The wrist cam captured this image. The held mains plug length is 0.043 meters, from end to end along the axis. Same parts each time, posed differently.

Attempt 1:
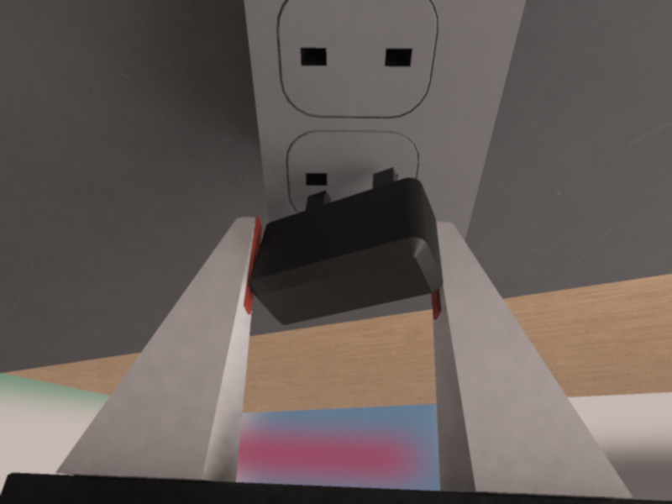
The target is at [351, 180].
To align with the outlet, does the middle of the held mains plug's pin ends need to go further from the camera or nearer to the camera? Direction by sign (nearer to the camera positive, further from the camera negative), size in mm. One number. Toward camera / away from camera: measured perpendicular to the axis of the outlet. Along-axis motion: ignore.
0
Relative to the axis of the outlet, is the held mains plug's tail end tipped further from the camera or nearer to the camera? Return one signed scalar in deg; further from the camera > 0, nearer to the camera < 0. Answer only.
+6
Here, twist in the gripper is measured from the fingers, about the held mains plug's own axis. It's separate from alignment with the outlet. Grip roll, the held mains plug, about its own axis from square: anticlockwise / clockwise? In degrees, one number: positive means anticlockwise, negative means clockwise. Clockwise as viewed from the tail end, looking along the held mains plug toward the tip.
+26
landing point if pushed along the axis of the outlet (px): [351, 179]
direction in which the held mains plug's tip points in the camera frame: [0.10, -0.72, 0.69]

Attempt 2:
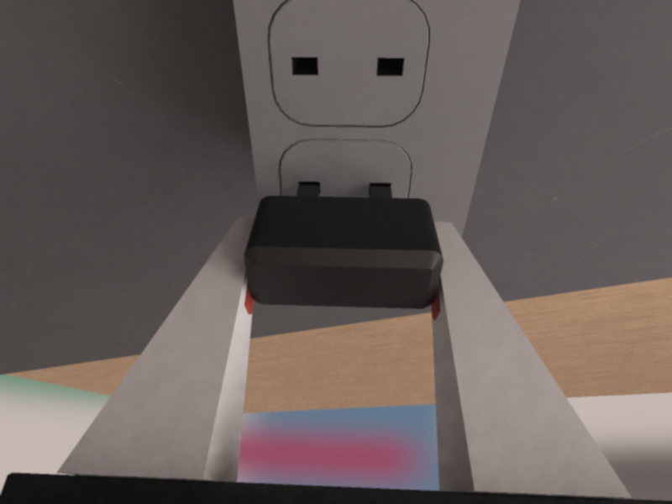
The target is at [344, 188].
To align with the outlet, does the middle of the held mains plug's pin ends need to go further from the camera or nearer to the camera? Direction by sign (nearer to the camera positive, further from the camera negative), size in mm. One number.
0
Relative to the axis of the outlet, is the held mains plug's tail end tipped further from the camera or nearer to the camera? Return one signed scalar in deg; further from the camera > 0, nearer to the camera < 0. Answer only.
0
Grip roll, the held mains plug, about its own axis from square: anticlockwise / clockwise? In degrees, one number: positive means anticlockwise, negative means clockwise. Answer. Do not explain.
0
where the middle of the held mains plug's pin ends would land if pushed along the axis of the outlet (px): [344, 188]
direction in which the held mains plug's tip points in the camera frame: [0.04, -0.65, 0.76]

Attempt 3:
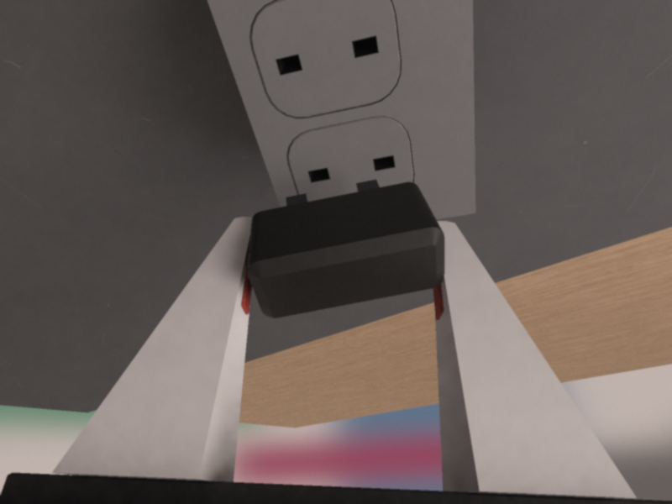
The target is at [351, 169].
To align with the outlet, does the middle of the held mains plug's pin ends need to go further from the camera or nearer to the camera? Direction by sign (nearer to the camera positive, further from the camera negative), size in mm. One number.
+1
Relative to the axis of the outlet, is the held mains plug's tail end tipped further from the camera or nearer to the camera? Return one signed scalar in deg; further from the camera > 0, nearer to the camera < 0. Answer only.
-3
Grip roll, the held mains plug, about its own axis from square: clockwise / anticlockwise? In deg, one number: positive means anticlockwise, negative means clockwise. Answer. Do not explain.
+10
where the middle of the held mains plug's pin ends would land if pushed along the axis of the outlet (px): [333, 171]
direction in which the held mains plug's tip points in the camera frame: [-0.09, -0.61, 0.79]

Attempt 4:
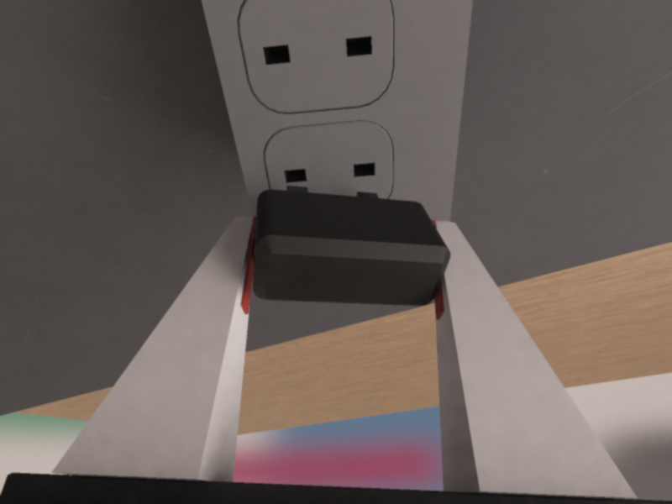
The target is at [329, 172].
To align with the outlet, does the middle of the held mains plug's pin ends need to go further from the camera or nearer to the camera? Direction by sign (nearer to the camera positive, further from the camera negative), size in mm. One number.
+4
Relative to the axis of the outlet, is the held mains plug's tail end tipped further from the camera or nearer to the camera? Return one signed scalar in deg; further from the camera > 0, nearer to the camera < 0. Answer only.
-3
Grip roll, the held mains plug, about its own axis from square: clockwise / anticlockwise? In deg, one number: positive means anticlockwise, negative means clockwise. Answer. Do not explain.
-9
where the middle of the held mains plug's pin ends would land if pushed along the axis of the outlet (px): [331, 183]
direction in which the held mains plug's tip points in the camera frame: [-0.11, -0.59, 0.80]

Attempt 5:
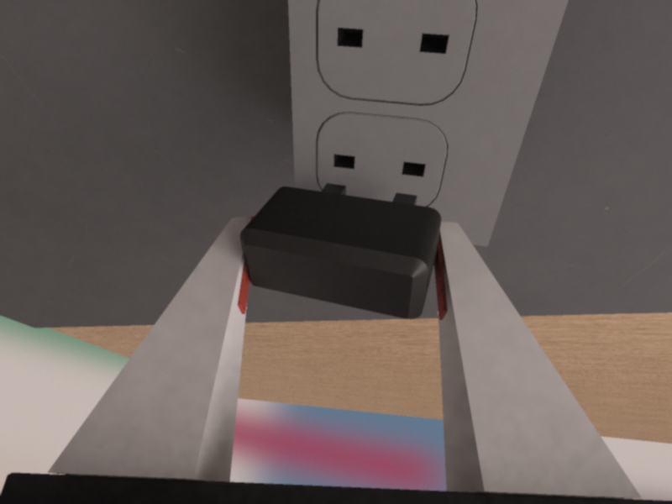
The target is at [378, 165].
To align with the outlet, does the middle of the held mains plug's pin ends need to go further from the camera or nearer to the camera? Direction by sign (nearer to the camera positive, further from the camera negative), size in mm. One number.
+5
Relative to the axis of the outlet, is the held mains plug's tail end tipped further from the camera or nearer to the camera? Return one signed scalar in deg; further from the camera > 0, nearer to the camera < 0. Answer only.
-1
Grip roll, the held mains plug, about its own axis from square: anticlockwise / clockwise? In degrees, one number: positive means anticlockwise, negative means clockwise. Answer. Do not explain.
+1
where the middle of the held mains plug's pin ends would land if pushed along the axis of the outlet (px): [374, 179]
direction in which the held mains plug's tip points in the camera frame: [0.33, -0.59, 0.74]

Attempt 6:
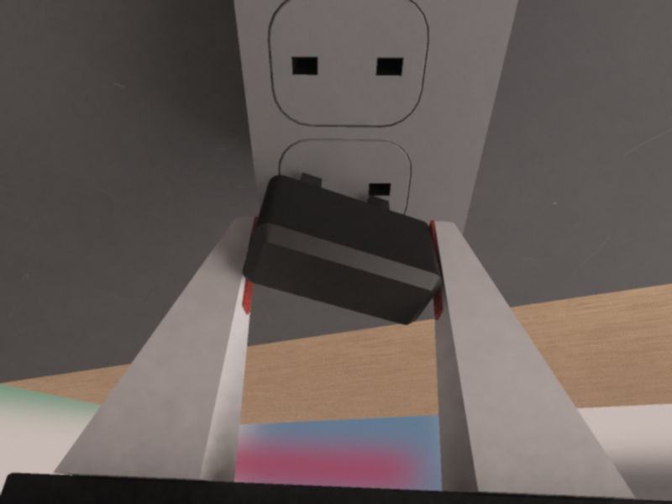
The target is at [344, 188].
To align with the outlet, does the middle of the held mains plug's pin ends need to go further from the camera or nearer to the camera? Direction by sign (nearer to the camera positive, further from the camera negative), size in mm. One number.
0
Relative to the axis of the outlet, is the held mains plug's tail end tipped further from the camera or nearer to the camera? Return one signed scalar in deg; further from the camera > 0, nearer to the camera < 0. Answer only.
+1
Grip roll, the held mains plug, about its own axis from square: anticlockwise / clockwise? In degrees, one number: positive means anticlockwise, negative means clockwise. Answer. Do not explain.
-20
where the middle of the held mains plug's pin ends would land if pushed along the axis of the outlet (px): [344, 189]
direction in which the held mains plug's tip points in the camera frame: [0.04, -0.64, 0.77]

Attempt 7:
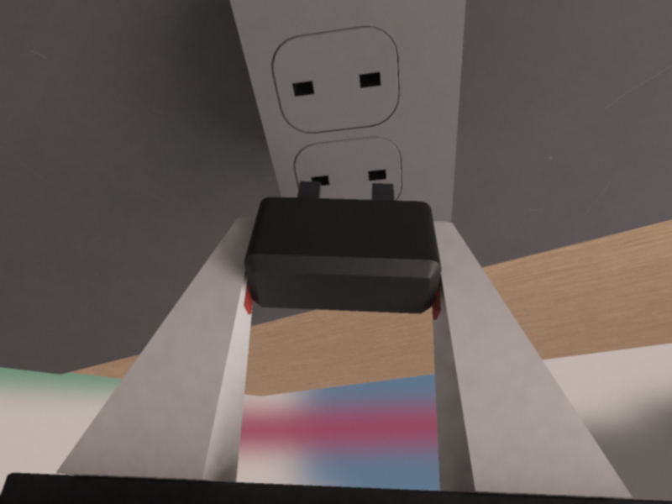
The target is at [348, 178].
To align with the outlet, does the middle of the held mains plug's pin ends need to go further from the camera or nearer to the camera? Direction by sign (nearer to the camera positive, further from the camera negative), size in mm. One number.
-17
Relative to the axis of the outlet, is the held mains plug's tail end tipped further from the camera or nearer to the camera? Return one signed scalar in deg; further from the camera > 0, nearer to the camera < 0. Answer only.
+1
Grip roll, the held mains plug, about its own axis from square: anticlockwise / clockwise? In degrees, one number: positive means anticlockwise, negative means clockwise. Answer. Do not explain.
0
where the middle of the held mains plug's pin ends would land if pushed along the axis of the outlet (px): [346, 138]
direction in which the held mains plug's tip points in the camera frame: [0.06, -0.71, 0.70]

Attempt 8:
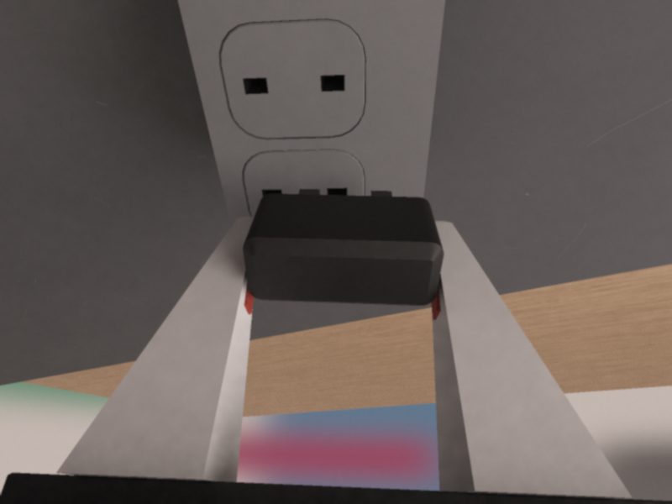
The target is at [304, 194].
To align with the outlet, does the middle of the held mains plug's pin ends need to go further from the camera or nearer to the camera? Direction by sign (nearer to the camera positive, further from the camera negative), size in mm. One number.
-7
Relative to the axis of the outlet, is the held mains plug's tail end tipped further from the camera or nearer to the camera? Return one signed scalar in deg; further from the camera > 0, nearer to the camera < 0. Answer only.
-5
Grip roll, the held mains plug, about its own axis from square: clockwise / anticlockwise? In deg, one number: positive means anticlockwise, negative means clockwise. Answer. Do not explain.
0
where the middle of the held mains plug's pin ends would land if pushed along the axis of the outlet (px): [345, 180]
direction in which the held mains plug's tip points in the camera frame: [0.05, -0.58, 0.81]
